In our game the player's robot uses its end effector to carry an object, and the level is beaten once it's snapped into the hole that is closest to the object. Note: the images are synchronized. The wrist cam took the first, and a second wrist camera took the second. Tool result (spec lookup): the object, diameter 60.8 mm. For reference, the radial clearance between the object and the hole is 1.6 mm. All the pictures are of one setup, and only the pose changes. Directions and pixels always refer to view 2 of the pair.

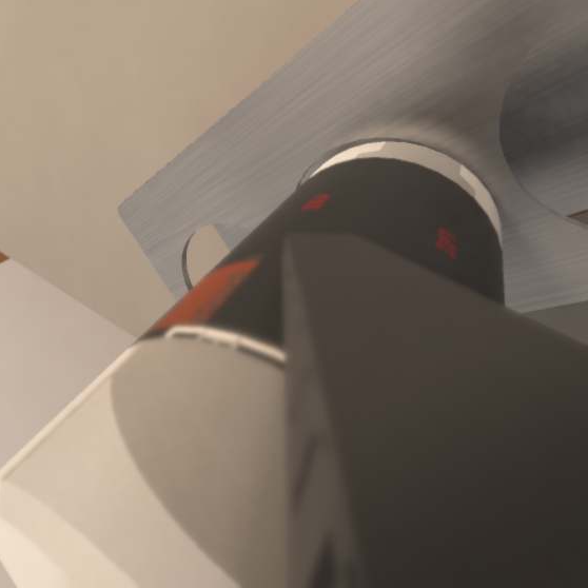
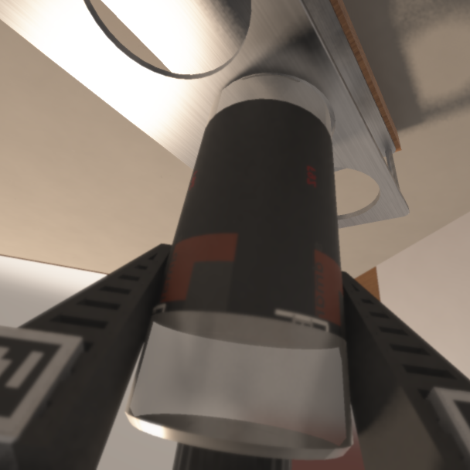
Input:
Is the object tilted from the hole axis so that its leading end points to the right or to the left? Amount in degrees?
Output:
1° left
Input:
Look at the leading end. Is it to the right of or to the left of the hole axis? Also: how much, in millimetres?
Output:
1.4 mm left
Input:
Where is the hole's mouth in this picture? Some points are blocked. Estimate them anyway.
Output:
[271, 128]

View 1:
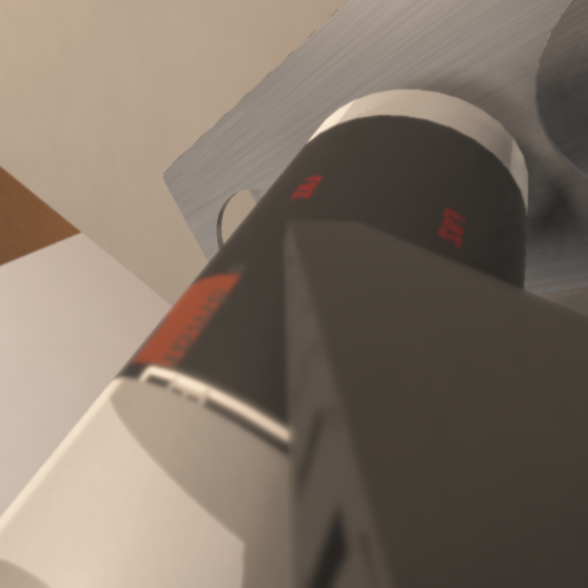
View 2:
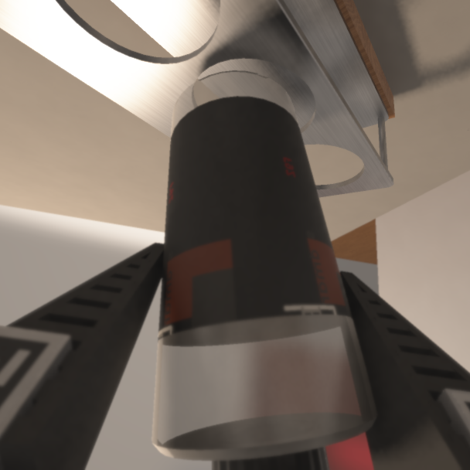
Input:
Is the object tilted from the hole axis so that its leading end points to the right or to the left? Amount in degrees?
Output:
12° left
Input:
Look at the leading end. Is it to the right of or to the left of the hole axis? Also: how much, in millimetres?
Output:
8.4 mm left
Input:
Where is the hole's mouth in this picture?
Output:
[252, 109]

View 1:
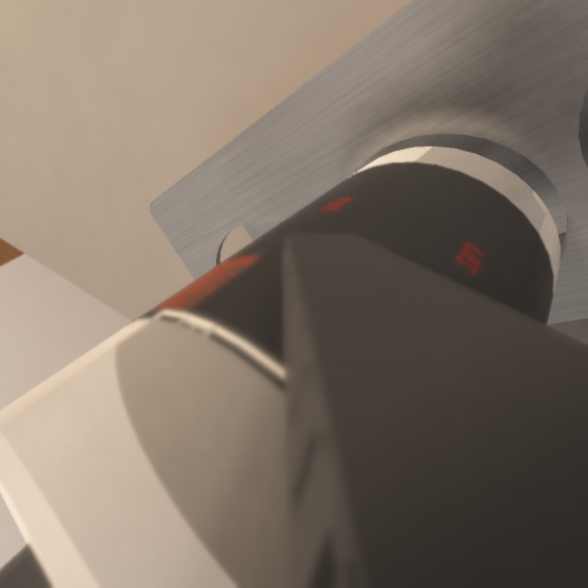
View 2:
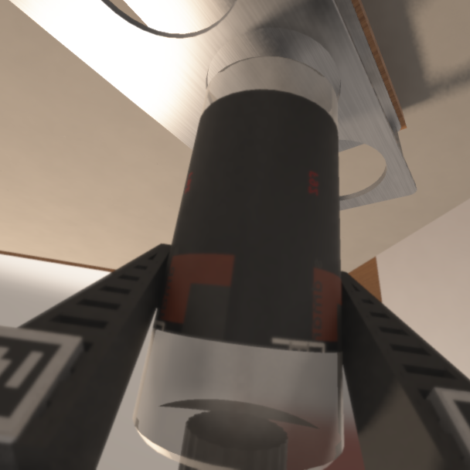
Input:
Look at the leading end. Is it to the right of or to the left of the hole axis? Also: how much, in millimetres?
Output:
0.1 mm left
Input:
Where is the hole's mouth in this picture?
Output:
[271, 96]

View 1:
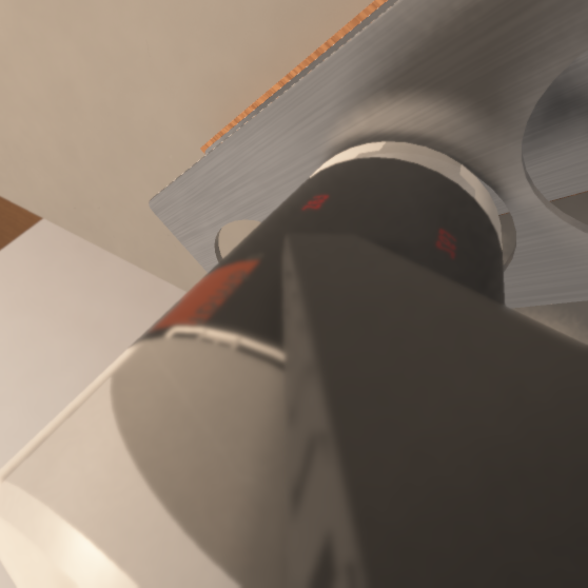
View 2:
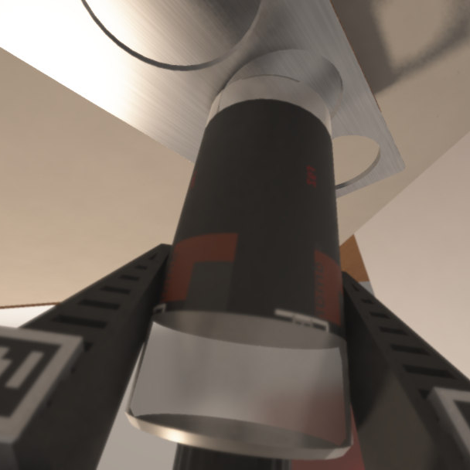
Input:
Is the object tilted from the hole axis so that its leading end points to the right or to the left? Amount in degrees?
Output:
12° right
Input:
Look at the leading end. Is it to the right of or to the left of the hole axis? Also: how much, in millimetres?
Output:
8.0 mm left
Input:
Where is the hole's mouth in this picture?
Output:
[280, 108]
